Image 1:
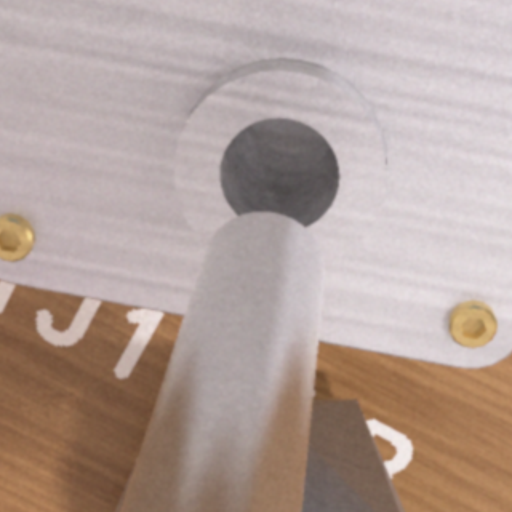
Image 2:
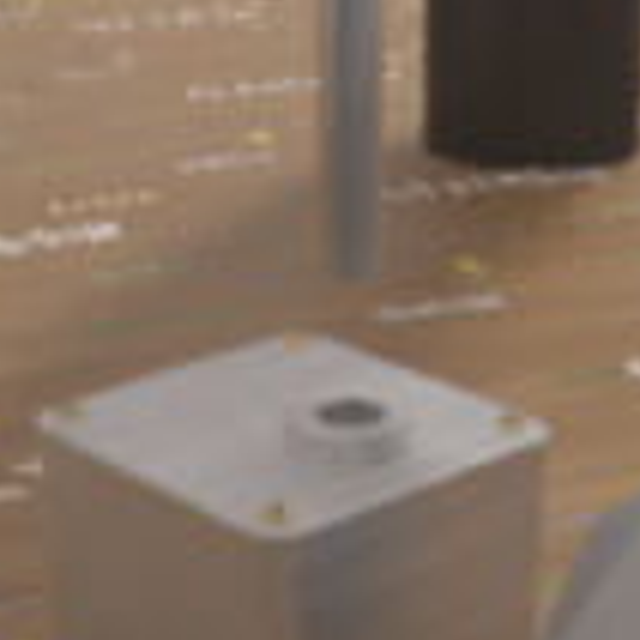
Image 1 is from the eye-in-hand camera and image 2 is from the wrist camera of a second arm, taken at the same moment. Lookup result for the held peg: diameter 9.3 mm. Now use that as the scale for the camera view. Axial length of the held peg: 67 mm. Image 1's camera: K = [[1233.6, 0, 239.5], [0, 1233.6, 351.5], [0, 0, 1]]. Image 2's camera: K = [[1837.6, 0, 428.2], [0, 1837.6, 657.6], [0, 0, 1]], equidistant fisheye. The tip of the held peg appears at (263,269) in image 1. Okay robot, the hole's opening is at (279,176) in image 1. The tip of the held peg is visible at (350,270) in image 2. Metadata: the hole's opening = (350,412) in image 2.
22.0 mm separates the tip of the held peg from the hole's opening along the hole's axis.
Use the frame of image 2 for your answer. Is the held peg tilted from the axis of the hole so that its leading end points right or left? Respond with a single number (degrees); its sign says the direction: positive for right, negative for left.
0
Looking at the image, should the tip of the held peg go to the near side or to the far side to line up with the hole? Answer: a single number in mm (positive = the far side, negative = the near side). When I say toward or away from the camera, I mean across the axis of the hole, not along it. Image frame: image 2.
-1
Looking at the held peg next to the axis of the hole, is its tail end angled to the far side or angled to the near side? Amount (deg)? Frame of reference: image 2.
0°
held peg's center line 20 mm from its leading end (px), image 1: (236,398)
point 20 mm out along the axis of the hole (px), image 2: (350,284)
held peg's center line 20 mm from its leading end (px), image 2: (350,135)
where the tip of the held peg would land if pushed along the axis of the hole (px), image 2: (350,411)
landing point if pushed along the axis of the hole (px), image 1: (284,173)
